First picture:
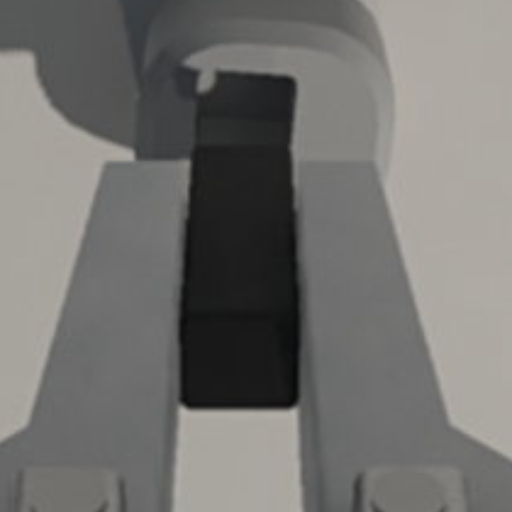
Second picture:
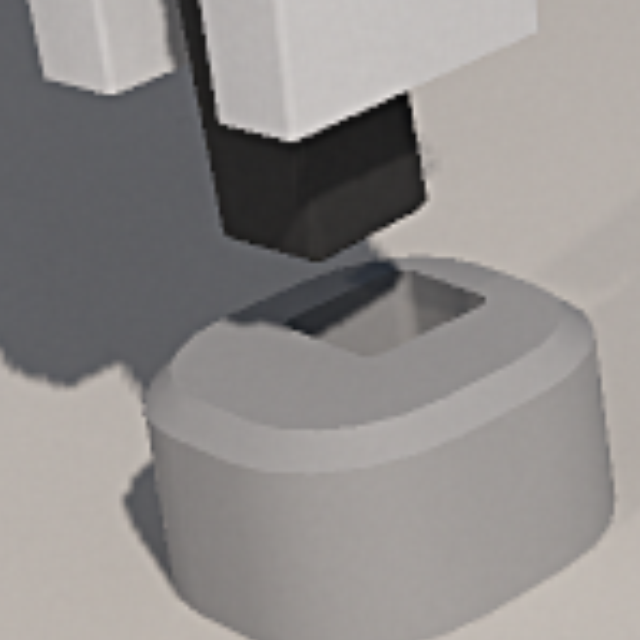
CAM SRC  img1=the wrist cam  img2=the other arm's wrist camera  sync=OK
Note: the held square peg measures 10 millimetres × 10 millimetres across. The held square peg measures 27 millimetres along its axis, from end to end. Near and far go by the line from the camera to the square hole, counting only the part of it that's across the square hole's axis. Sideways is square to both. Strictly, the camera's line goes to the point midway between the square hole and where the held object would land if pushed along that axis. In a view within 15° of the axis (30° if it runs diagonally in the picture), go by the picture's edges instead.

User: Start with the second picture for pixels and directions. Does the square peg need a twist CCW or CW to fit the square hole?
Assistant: It needs a 4° twist CW.

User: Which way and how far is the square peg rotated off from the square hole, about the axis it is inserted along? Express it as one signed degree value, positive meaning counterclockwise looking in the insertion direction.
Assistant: +4°

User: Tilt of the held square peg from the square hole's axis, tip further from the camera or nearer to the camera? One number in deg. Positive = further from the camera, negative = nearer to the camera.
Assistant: +1

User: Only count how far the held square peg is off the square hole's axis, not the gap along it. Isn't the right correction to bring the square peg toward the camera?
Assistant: No

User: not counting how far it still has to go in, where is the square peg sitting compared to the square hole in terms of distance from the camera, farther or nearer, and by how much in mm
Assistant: nearer, 1.8 mm

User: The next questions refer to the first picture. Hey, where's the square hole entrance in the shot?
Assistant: (245, 116)

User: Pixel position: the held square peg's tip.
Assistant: (241, 186)

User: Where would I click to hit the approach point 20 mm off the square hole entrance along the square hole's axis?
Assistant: (245, 219)

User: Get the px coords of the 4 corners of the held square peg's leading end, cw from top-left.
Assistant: (196, 146), (287, 146), (286, 224), (196, 224)

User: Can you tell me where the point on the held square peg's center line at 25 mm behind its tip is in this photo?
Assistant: (239, 347)

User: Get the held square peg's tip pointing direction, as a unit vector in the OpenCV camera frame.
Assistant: [-0.02, -0.37, 0.93]

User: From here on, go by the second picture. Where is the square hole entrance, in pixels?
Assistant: (386, 311)

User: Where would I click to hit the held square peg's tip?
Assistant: (327, 222)

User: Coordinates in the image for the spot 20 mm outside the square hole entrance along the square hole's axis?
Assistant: (347, 42)

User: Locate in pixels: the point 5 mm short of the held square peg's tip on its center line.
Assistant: (315, 155)

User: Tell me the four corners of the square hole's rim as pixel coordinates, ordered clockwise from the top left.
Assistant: (277, 323), (401, 266), (493, 299), (370, 359)

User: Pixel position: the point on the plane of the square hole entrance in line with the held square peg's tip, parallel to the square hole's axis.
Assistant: (343, 331)

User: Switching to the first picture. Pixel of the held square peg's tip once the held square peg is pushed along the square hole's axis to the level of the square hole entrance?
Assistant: (241, 146)
